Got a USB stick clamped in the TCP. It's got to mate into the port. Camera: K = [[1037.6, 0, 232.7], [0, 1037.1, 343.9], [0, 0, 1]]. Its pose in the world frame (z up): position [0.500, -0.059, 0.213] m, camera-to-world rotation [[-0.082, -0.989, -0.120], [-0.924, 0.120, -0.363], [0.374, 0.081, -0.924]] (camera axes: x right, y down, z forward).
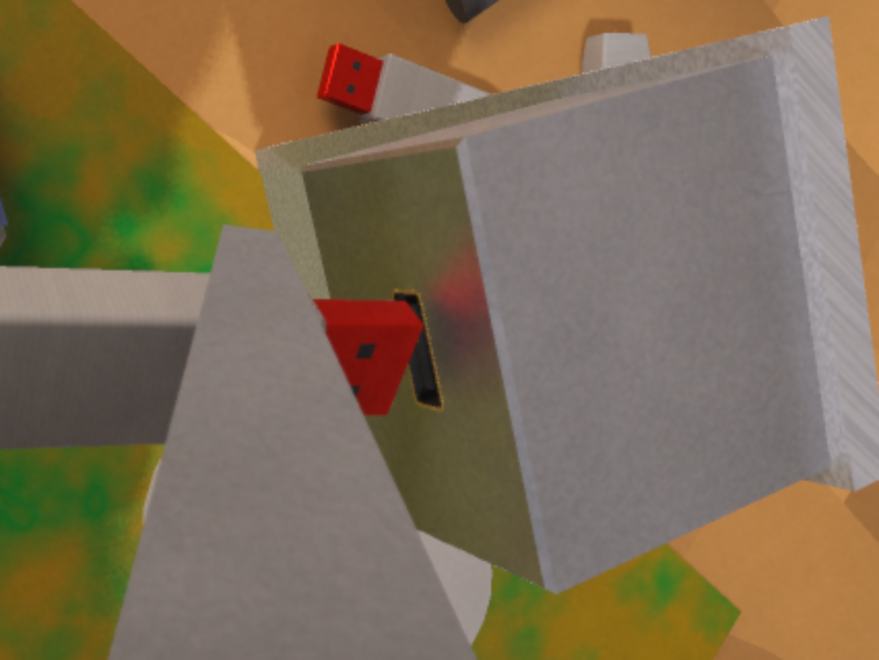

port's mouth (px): (417, 349)
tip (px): (397, 359)
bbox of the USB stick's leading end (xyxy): [371, 299, 425, 416]
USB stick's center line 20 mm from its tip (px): (219, 359)
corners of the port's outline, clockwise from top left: (393, 292), (418, 294), (442, 408), (417, 402)
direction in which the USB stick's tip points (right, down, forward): [0.93, 0.00, 0.37]
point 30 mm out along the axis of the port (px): (158, 439)
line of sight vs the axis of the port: 60.8°
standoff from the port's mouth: 3.0 mm
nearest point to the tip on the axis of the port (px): (393, 358)
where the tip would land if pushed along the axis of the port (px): (421, 350)

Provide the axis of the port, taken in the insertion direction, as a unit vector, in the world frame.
[0.17, -0.99, 0.00]

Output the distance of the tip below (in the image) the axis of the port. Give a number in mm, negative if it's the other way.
0.2

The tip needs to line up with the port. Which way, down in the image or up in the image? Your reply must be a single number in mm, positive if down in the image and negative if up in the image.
-0.2

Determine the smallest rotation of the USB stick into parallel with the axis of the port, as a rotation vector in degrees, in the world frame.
[0, 0, 17]

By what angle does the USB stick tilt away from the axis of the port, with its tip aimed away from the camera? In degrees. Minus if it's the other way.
4.4

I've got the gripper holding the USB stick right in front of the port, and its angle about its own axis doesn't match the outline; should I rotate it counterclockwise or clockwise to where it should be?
Rotate it 31.7° counterclockwise.

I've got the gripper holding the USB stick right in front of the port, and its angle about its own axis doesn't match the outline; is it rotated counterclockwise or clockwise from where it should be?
It's rotated 31.7° clockwise from where it should be.

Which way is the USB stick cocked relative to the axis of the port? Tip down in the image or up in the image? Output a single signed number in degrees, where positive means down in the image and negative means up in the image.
16.4

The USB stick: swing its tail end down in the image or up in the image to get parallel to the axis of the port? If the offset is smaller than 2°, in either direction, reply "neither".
down

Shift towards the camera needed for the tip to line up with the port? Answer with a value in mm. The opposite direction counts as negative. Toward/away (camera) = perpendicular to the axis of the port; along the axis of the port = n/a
-0.7
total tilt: 17.0°
